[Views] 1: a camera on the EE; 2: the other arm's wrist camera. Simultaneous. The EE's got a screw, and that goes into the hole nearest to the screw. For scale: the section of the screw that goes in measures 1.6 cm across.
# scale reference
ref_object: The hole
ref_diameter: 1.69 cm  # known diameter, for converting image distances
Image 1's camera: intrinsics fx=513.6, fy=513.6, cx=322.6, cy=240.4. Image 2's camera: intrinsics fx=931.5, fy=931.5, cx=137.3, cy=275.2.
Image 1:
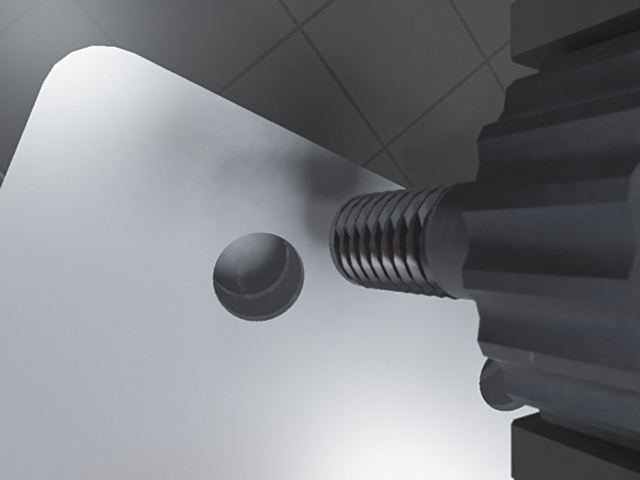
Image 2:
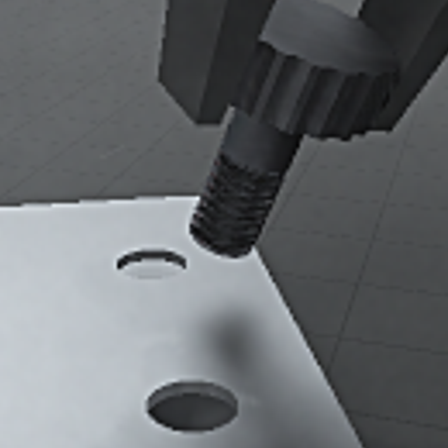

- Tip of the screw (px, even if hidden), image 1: [365, 240]
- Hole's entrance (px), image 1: [259, 277]
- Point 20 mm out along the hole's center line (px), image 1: [279, 313]
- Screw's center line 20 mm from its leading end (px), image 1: [456, 240]
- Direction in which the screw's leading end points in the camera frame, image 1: [-0.55, 0.00, 0.84]
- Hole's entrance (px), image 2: [151, 263]
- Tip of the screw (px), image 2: [220, 237]
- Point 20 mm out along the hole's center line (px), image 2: [150, 185]
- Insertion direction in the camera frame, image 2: [0.02, 0.90, 0.43]
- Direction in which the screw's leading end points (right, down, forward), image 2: [-0.28, 0.77, 0.57]
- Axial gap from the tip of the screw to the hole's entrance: 10.7 mm
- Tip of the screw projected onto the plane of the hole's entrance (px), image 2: [219, 280]
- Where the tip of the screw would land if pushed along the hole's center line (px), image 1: [346, 230]
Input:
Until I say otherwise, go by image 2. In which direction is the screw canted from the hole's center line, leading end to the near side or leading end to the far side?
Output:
Far side
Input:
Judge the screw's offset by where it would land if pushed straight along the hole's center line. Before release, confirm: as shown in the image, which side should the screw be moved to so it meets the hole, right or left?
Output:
Left
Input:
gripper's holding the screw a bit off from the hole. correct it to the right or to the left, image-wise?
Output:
to the left
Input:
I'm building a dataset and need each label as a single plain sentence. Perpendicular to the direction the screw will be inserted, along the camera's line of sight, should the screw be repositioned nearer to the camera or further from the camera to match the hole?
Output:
It should be repositioned further from the camera.
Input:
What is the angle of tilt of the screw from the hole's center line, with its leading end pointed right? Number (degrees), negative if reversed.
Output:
-18.3
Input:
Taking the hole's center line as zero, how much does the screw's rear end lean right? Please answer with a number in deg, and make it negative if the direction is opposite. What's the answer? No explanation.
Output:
18.3
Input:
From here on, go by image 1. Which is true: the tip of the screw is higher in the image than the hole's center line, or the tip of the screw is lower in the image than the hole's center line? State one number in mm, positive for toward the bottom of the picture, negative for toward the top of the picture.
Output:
-8.1
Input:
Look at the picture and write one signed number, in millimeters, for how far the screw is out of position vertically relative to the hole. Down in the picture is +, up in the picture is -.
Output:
-8.1 mm
